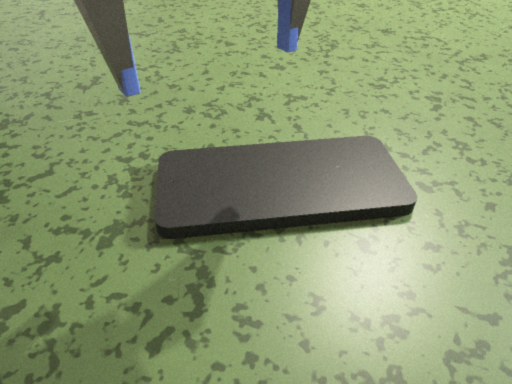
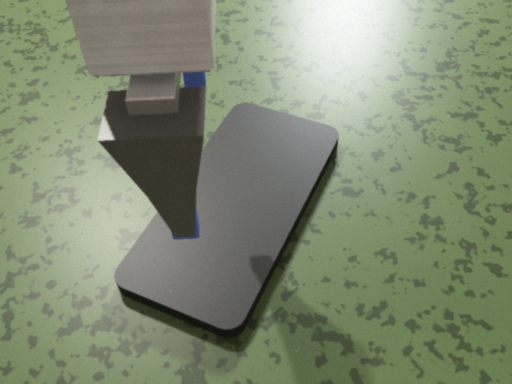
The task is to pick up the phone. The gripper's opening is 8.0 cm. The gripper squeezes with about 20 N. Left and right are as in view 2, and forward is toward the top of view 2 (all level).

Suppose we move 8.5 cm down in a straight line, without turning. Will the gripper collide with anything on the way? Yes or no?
Yes
